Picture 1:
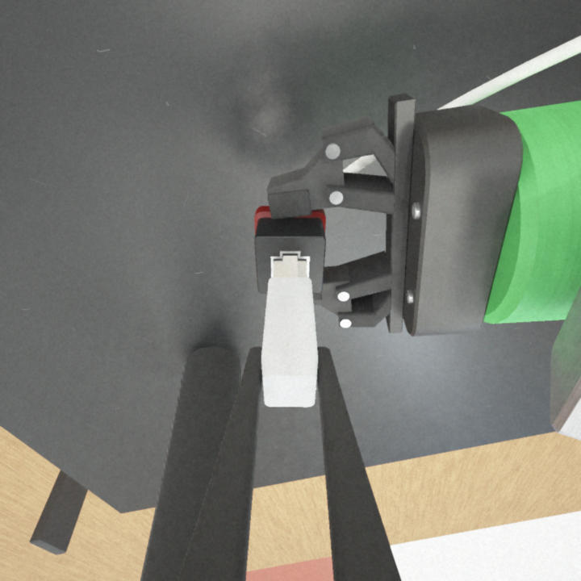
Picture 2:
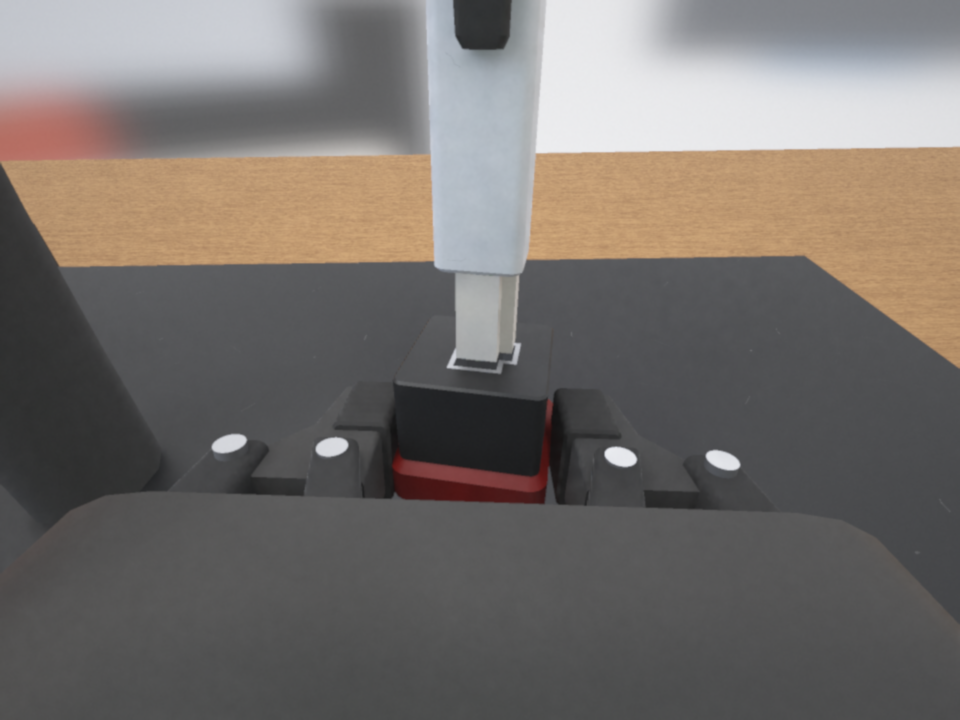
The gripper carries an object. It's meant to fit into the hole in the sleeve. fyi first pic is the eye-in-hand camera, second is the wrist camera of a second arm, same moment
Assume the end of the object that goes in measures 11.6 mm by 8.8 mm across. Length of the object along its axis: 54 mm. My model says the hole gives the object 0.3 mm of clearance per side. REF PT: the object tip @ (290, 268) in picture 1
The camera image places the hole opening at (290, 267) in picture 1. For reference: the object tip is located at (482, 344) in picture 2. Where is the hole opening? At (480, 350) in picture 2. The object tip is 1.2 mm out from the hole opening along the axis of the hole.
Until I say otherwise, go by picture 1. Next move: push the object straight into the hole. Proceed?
Yes. It's lined up and straight, so guide it straight in.
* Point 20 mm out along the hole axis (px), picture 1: (290, 300)
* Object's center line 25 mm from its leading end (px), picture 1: (289, 312)
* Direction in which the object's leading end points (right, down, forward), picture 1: [0.00, -0.61, 0.80]
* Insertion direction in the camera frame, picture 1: [0.00, -0.61, 0.80]
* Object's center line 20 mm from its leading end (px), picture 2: (484, 228)
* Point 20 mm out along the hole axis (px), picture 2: (483, 236)
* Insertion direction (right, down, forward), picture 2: [-0.02, 0.86, 0.51]
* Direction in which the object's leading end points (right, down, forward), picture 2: [-0.02, 0.86, 0.51]
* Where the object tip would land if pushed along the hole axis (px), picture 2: (481, 350)
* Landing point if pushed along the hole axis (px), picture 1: (290, 266)
